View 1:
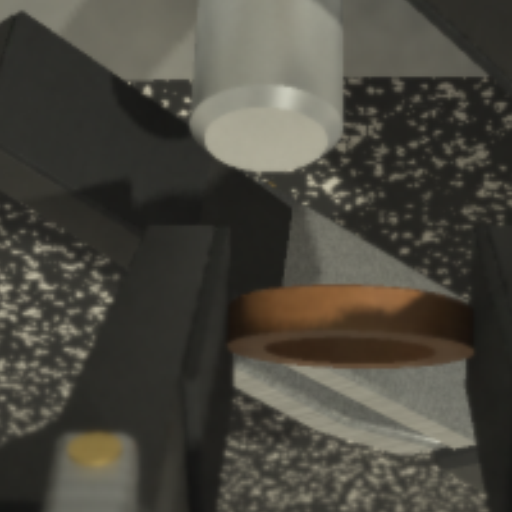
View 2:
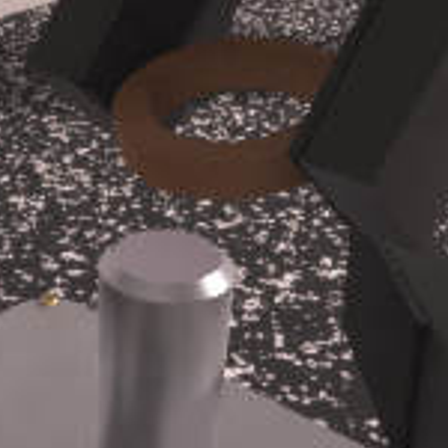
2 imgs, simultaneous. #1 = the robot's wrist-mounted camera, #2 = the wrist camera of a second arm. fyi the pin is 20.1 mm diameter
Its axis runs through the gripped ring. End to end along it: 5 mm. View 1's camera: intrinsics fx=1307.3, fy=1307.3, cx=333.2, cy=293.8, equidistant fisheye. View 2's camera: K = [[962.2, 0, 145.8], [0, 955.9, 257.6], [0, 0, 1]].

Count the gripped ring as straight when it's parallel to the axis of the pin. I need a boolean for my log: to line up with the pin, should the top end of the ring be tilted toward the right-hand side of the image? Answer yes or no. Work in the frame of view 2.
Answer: yes
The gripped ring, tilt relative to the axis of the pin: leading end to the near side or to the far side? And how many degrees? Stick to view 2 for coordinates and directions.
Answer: 11° to the far side
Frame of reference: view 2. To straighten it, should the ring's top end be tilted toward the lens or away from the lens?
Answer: Away from the lens, 11 degrees.
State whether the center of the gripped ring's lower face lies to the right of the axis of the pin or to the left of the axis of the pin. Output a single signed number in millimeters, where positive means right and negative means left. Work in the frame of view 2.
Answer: +8
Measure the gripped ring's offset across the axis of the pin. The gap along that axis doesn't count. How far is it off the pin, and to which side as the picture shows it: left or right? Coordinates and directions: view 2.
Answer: 8 mm to the right
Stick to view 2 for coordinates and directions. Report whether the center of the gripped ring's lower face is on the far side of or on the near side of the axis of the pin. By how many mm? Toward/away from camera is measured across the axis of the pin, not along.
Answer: 8 mm to the near side
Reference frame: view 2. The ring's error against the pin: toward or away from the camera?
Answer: Toward
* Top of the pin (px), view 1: [265, 140]
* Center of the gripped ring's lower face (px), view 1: [351, 308]
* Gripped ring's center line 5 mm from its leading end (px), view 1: [350, 348]
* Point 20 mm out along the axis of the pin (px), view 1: [262, 279]
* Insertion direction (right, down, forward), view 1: [0.00, -0.91, 0.42]
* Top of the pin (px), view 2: [167, 255]
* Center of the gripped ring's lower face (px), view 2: [236, 130]
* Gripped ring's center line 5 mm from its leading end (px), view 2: [233, 96]
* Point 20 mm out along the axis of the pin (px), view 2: [175, 127]
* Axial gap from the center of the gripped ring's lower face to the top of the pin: 23 mm
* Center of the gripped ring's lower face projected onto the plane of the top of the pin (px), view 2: [221, 286]
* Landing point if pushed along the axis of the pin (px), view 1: [350, 147]
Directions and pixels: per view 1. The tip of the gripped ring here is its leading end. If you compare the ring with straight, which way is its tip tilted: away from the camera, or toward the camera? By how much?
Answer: Toward the camera, 14 degrees
